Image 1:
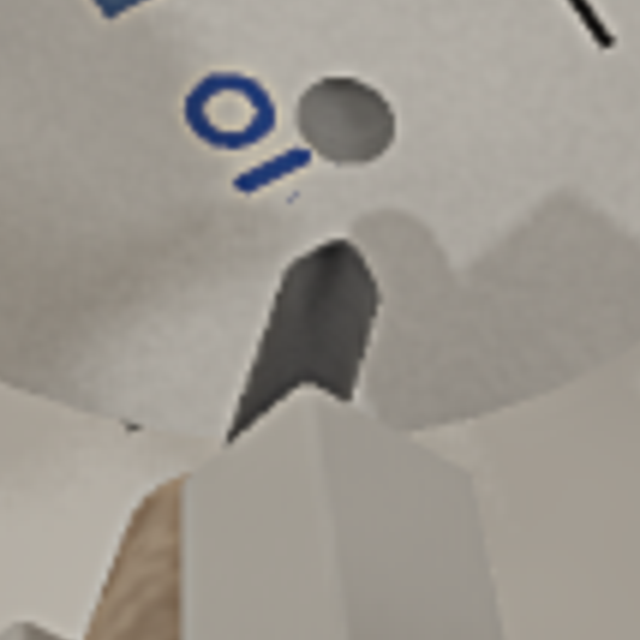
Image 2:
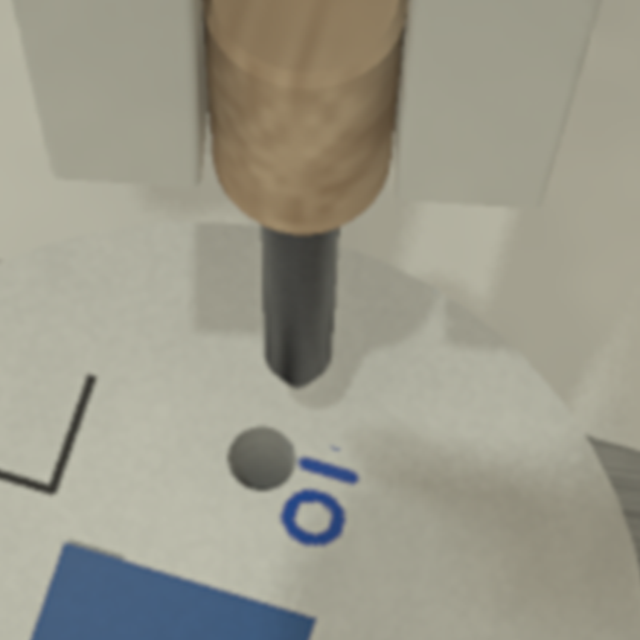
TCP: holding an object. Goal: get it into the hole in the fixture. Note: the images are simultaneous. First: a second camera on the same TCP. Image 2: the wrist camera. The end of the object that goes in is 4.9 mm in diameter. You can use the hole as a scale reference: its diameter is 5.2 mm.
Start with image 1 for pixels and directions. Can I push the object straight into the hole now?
Not yet. Move the object 2.0 mm left and 3.7 mm toward the camera. Then slide it straight in.
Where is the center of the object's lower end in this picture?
[341, 258]
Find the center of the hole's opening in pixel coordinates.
[345, 121]
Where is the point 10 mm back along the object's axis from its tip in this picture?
[301, 381]
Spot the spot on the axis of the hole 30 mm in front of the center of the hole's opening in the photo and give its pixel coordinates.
[213, 501]
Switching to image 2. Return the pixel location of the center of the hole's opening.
[261, 458]
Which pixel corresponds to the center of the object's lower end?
[297, 374]
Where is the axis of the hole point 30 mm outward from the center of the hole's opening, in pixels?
[255, 192]
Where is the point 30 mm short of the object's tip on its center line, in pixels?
[303, 57]
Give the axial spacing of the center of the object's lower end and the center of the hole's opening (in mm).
6.1 mm
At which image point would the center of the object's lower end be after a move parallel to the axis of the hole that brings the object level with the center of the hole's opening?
[296, 418]
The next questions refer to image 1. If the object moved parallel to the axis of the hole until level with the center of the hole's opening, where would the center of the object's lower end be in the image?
[362, 191]
